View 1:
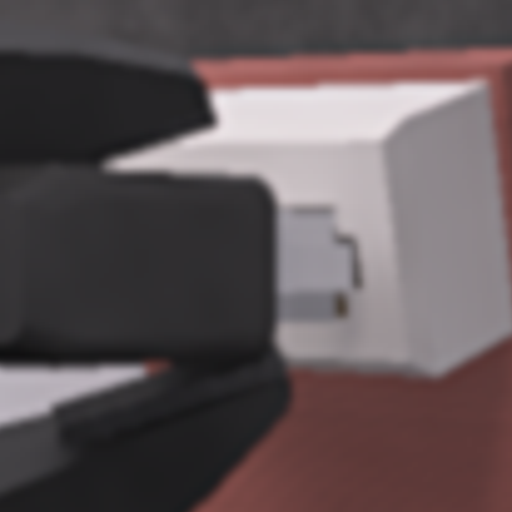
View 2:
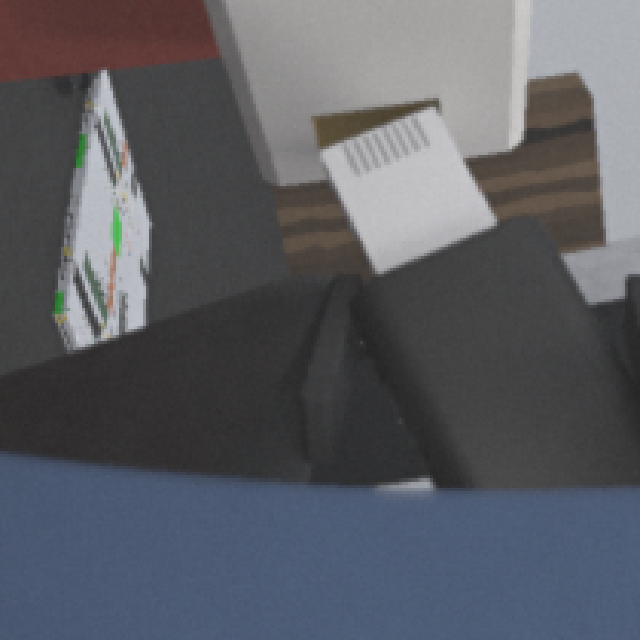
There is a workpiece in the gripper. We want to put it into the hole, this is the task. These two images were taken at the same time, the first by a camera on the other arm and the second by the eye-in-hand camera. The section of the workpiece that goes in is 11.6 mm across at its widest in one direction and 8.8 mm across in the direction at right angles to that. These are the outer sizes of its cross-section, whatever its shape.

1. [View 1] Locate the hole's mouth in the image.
(313, 261)

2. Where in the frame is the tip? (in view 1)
(311, 266)

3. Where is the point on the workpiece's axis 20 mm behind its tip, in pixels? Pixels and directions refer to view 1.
(194, 267)

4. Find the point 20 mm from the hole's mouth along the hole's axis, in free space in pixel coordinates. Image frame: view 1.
(203, 313)

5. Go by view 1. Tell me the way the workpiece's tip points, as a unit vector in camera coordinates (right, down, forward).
[0.62, -0.03, 0.78]

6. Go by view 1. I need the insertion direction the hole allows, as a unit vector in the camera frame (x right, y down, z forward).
[0.60, -0.28, 0.75]

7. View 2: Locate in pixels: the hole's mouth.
(377, 124)

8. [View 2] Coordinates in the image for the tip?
(379, 143)

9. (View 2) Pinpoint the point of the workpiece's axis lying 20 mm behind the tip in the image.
(469, 320)

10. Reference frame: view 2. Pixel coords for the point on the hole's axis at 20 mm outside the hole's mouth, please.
(411, 318)

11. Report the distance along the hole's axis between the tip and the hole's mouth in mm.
1.6 mm

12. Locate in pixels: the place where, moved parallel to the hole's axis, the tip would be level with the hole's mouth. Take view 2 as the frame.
(377, 128)

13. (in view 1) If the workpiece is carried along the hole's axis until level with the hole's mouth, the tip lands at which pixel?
(319, 262)

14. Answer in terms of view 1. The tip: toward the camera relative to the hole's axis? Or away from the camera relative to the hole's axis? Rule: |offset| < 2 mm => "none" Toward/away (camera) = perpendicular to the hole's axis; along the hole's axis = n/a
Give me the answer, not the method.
none

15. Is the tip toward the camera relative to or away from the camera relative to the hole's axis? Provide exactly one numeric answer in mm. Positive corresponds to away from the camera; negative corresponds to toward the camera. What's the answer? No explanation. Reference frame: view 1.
-0.7

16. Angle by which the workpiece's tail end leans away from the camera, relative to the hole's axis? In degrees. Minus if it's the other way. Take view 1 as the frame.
-5

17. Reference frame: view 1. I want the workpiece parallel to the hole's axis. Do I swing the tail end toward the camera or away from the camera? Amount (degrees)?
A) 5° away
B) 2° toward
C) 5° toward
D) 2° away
A

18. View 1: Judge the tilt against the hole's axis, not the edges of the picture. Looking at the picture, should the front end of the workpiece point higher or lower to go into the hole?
higher

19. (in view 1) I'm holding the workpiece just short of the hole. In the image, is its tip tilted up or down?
Down

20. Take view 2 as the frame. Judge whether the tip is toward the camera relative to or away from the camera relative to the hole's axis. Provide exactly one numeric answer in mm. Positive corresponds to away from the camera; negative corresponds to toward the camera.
0.7
